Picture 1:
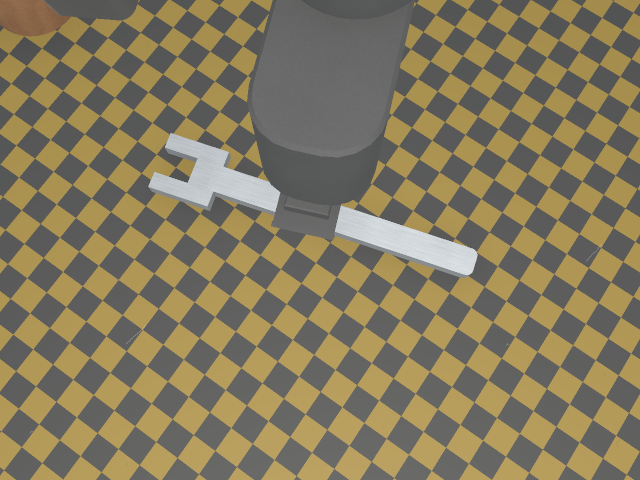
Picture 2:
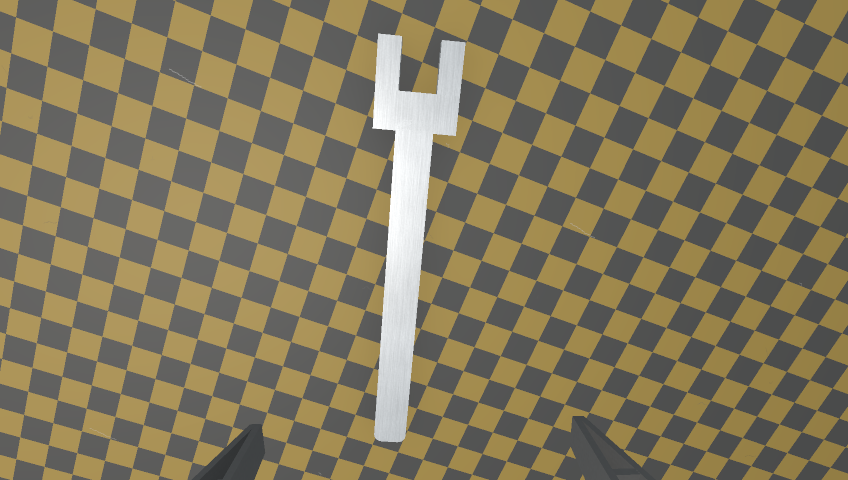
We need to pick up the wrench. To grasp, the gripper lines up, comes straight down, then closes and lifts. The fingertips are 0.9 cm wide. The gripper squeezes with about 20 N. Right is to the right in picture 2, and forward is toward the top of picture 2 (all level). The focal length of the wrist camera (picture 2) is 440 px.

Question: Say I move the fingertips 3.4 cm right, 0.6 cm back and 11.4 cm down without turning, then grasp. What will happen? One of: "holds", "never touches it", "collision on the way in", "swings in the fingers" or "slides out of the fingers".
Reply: collision on the way in

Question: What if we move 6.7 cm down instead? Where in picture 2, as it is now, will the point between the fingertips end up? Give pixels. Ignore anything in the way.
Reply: [416, 324]

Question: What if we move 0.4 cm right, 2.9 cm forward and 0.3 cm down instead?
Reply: [431, 331]

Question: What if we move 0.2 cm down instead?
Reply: [418, 430]

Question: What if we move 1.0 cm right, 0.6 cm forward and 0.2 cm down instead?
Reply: [453, 410]

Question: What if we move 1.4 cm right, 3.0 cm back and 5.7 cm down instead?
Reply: [451, 399]

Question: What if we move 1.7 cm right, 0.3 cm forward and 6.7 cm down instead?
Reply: [458, 316]

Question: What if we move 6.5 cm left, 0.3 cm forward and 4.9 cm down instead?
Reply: [243, 340]
